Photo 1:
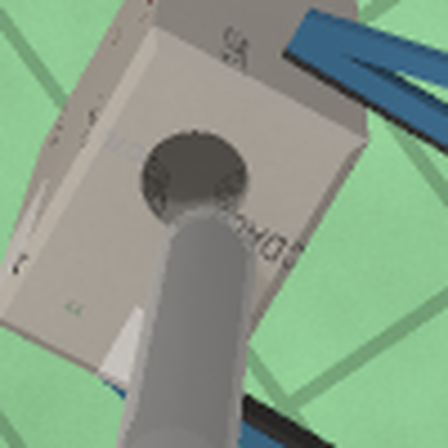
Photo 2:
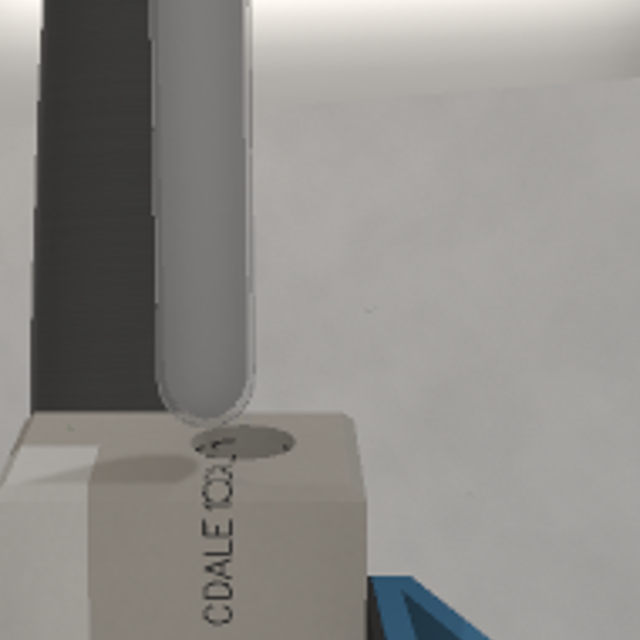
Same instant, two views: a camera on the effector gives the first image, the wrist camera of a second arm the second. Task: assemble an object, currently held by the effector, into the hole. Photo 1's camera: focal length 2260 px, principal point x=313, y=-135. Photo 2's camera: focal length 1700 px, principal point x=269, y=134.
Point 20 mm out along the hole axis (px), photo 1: x=183, y=269
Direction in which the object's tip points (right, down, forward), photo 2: [0.01, 0.99, 0.13]
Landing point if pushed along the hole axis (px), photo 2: x=207, y=454
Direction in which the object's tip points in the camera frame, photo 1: [0.02, -0.22, 0.98]
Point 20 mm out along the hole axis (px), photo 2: x=242, y=227
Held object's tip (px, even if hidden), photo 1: x=210, y=240
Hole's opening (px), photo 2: x=243, y=441
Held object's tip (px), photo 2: x=206, y=425
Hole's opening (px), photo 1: x=194, y=182
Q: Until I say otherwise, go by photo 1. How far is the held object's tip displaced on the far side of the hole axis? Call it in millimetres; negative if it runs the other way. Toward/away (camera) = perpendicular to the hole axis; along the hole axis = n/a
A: 4
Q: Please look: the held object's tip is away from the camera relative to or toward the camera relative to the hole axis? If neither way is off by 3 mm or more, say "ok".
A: Away
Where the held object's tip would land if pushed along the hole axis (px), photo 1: x=211, y=228
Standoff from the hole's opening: 3 mm
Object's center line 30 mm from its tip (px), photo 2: x=201, y=91
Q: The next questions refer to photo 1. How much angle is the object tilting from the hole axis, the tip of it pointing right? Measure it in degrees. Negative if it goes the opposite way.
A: 1.2
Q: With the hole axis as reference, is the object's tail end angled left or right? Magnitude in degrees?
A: Left, 1.2°
